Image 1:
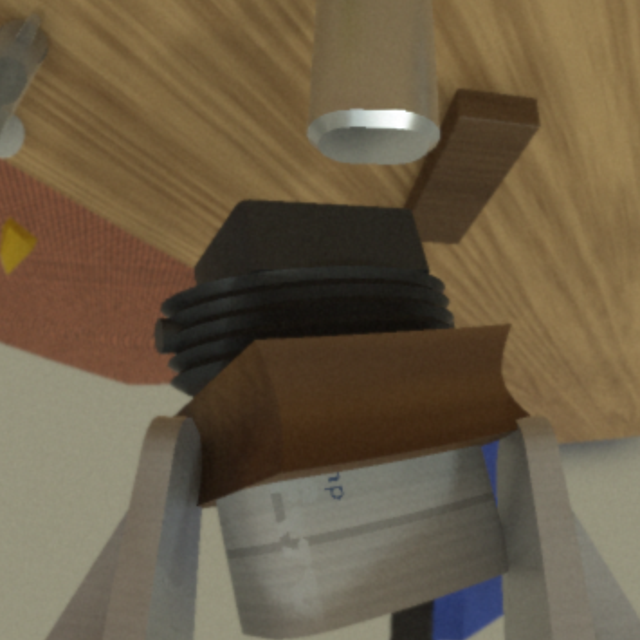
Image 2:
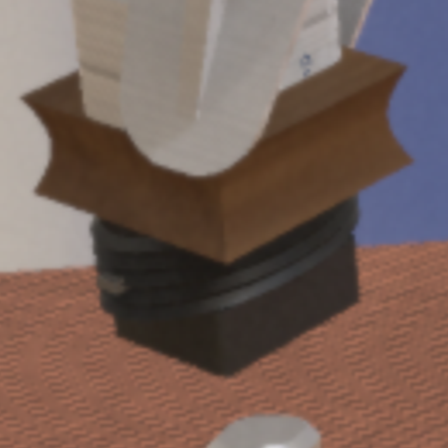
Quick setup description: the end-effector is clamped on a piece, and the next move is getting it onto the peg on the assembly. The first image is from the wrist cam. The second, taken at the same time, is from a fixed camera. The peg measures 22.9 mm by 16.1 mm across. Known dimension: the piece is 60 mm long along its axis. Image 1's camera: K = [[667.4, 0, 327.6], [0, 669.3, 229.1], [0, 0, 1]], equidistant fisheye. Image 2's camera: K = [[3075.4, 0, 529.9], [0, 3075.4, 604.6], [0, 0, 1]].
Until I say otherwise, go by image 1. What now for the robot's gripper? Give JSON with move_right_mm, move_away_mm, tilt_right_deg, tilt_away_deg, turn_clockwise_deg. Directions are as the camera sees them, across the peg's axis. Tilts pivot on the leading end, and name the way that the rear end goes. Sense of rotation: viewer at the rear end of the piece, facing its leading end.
{"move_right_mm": 11.7, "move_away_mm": -6.8, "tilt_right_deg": -14, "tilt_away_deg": 2, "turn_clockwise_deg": -29}
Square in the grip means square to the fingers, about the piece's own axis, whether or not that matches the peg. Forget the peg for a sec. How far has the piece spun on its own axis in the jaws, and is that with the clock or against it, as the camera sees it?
29 degrees with the clock
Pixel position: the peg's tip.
[373, 146]
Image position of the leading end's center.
[301, 239]
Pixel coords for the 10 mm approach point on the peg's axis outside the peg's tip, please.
[372, 199]
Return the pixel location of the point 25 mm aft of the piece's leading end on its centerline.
[332, 382]
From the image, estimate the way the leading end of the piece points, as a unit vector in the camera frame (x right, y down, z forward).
[-0.21, -0.88, 0.42]
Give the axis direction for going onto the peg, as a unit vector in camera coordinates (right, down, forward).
[0.04, -0.91, 0.40]
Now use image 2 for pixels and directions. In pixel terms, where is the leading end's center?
[238, 318]
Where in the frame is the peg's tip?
[262, 430]
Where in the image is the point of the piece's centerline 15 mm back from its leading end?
[230, 232]
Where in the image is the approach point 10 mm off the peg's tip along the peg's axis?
[259, 368]
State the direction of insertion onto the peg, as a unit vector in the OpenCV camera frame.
[0.02, 0.95, 0.32]
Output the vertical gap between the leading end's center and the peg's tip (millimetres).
14.8
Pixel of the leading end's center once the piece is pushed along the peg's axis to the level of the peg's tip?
[243, 409]
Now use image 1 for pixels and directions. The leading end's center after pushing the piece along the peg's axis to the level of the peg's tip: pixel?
[305, 163]
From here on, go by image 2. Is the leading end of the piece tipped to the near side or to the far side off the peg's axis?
far side
